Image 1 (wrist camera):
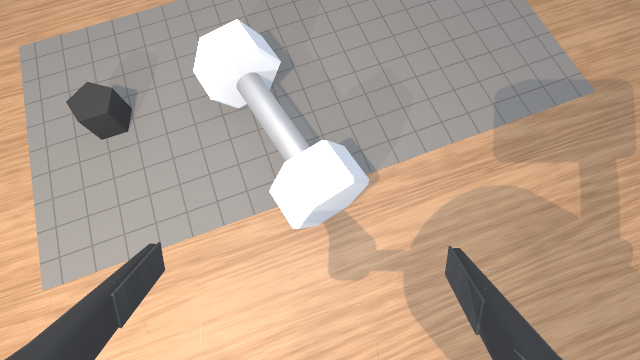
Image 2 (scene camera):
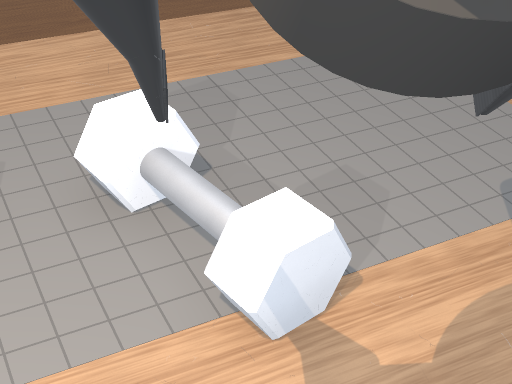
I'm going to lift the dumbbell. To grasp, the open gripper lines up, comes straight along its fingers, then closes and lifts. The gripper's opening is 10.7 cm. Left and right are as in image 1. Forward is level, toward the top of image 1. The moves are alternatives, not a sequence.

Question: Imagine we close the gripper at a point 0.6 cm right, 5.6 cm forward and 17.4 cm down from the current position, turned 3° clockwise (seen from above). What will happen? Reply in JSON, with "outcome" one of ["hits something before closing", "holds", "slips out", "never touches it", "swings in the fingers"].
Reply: {"outcome": "hits something before closing"}

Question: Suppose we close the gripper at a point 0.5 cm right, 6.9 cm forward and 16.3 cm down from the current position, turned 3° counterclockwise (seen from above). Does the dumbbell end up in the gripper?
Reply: No.

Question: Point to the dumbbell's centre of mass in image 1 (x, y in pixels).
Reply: (275, 122)
